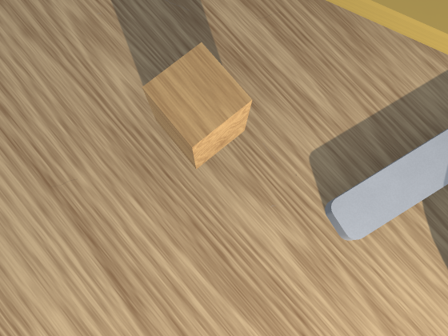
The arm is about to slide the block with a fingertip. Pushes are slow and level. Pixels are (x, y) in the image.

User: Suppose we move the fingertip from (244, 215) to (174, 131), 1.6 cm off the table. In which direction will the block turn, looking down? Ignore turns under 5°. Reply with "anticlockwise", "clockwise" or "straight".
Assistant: clockwise
